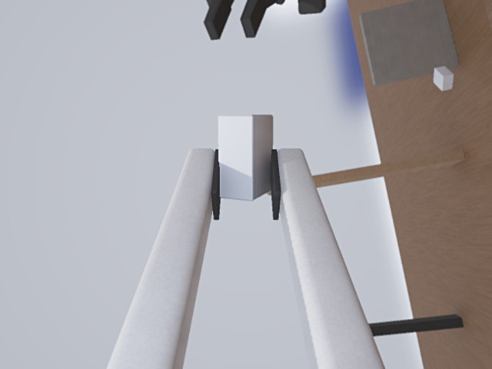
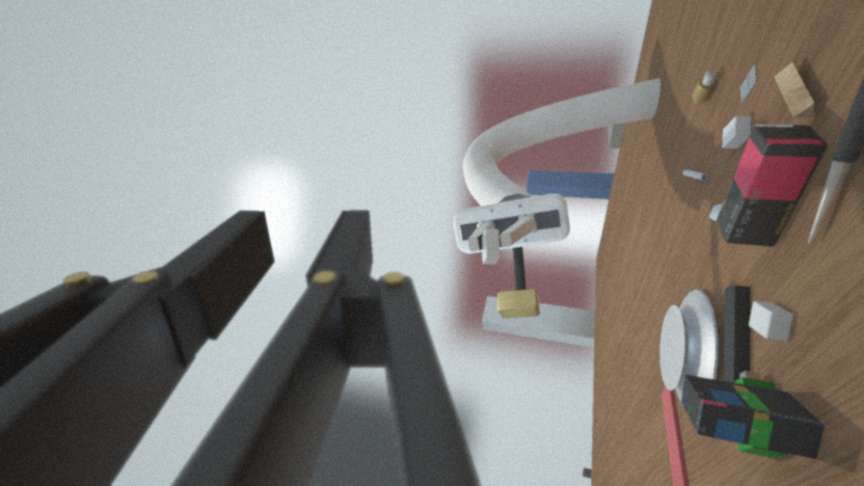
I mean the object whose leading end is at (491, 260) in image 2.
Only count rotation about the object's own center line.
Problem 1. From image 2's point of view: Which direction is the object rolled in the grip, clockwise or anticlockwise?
clockwise
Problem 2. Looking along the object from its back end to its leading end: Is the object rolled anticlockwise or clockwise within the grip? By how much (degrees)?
24.0° anticlockwise
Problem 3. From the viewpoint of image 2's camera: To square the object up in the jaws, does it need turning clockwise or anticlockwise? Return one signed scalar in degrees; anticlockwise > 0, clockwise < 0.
24.0
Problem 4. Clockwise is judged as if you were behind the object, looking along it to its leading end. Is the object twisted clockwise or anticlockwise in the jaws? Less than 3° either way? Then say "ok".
anticlockwise
